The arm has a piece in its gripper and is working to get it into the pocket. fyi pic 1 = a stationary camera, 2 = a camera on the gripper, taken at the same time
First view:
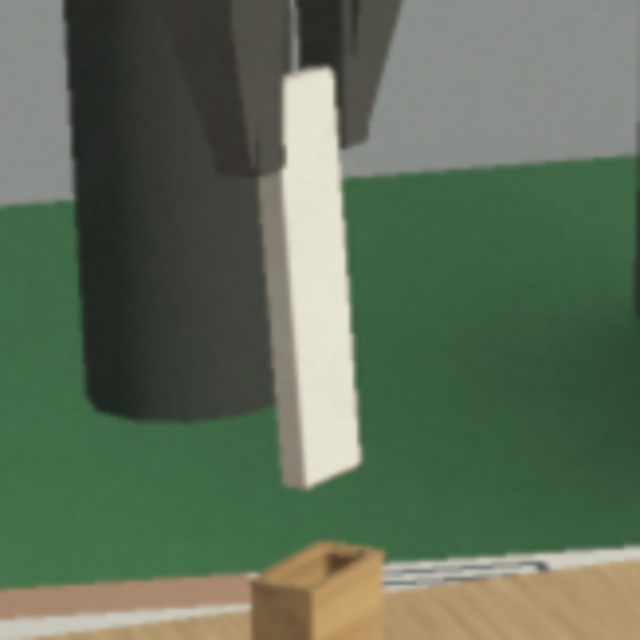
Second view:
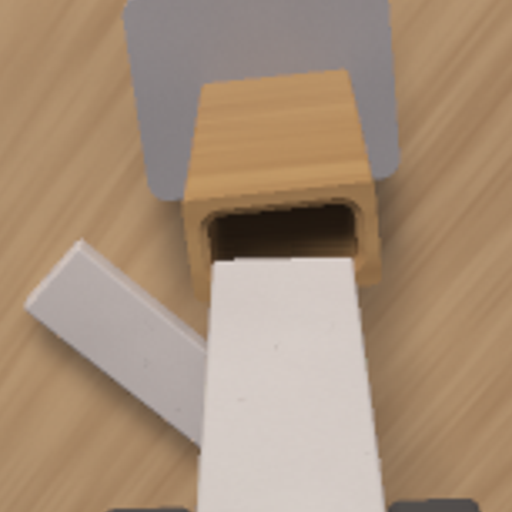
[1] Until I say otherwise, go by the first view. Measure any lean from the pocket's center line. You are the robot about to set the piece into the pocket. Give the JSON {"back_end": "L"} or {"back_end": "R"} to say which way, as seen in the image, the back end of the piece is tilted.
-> {"back_end": "L"}
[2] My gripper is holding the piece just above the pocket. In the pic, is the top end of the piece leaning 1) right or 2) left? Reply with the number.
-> 2
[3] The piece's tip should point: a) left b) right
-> a
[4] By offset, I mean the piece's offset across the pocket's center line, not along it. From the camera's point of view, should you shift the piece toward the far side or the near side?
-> The far side
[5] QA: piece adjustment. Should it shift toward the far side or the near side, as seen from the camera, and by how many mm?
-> Far side, 0.7 mm
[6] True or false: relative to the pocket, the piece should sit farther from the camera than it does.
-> True
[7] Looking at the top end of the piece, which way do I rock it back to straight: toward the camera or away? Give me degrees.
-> Toward the camera, 2°
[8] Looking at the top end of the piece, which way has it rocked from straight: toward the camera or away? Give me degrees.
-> Away from the camera, 2°
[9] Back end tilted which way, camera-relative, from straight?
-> Away from the camera.
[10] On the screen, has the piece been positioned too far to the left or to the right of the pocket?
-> It has been positioned too far to the right.
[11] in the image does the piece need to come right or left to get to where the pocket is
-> left
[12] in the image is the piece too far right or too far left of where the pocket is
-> too far right
